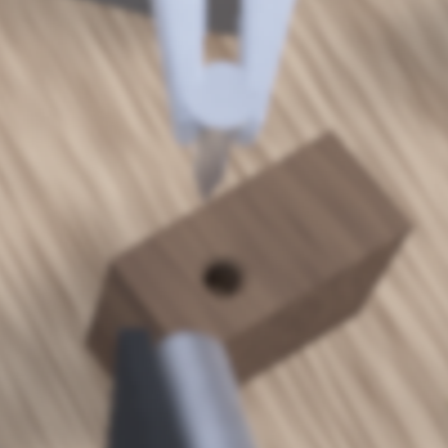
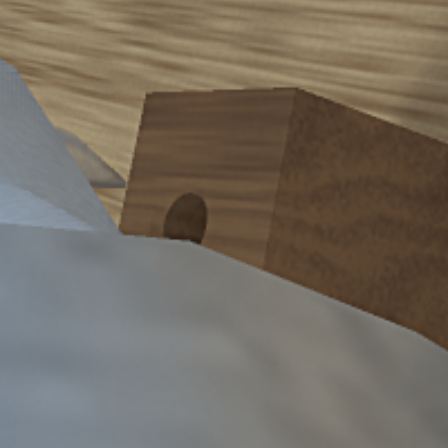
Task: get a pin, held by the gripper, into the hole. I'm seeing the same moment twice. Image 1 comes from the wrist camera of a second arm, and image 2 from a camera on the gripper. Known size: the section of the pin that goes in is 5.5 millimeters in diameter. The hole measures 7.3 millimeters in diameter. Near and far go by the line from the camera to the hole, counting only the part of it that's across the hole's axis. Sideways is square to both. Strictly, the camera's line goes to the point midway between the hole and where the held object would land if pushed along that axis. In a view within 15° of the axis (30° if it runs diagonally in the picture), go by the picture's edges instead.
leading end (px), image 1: (203, 199)
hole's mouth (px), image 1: (223, 277)
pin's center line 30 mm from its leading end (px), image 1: (221, 98)
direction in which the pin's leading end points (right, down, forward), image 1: [0.10, 0.40, 0.91]
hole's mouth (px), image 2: (177, 223)
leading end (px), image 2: (123, 184)
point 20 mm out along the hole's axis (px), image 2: (25, 178)
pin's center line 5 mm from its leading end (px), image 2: (86, 169)
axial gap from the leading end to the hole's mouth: 1.50 cm
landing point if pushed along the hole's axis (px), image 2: (239, 220)
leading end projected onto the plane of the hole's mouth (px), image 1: (187, 240)
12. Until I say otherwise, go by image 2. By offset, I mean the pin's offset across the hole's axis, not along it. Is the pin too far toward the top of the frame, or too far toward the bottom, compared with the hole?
Too far toward the top
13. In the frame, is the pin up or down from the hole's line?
It's up from the line in the frame.
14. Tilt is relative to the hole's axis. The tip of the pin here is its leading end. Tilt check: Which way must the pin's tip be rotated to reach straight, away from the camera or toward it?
The tip must be rotated 5° toward the camera.
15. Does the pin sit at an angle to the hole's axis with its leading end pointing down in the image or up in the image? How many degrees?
down, 4°
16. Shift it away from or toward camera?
Away
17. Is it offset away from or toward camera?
Toward
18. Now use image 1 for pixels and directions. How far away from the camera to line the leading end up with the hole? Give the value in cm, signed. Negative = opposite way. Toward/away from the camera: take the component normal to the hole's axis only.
-0.44
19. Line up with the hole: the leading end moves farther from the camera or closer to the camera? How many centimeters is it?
closer, 0.44 cm
